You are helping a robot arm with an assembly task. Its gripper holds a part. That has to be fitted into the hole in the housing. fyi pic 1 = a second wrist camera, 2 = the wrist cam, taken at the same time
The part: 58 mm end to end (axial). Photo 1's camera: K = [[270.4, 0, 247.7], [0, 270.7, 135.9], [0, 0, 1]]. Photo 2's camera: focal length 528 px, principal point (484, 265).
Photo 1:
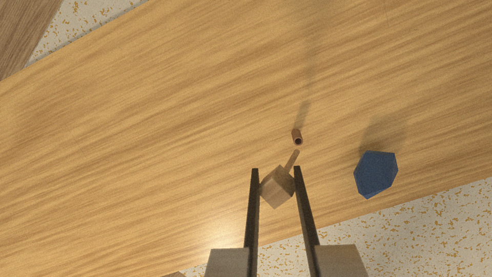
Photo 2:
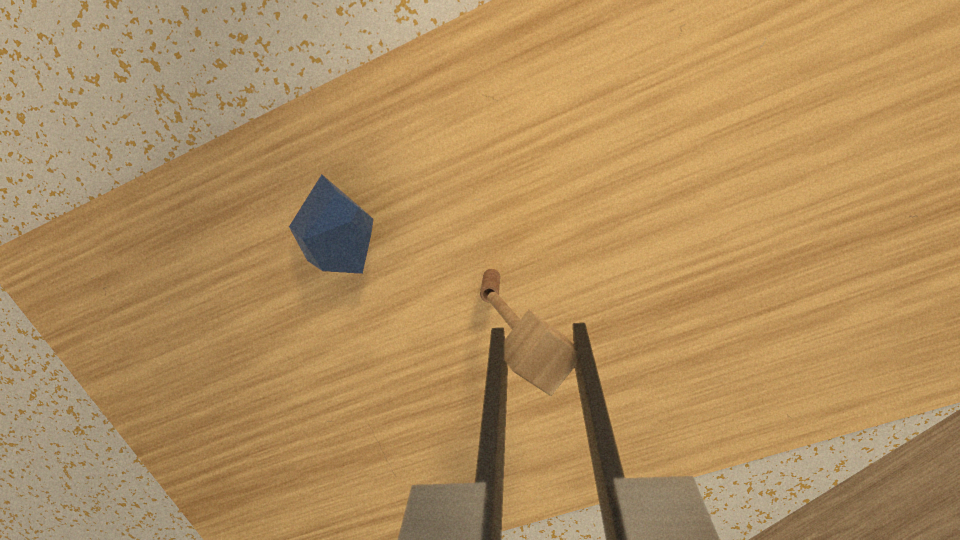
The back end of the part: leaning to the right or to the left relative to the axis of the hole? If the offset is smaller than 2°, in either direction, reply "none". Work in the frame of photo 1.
left
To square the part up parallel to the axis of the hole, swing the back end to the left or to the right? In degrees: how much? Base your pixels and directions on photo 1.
20° right
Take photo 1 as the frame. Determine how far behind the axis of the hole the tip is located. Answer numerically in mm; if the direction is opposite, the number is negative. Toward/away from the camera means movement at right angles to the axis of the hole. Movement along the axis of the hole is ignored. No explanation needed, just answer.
3.1
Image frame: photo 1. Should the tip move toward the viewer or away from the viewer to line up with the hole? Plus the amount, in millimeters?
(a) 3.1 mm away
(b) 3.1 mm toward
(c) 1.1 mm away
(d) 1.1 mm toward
b
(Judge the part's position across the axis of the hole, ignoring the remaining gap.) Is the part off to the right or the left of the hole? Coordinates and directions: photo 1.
It's off to the left.
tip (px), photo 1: (296, 151)
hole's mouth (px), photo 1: (298, 141)
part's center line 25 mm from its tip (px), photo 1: (288, 167)
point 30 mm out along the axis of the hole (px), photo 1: (303, 157)
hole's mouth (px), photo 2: (489, 294)
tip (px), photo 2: (492, 297)
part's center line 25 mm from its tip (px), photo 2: (513, 321)
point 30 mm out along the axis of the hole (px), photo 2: (485, 327)
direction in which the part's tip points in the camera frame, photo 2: [-0.27, -0.28, 0.92]
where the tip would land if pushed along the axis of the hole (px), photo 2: (494, 286)
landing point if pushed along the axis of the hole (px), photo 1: (295, 145)
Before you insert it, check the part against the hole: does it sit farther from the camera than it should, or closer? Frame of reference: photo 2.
Closer
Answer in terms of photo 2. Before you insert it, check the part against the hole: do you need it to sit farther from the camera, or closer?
Farther
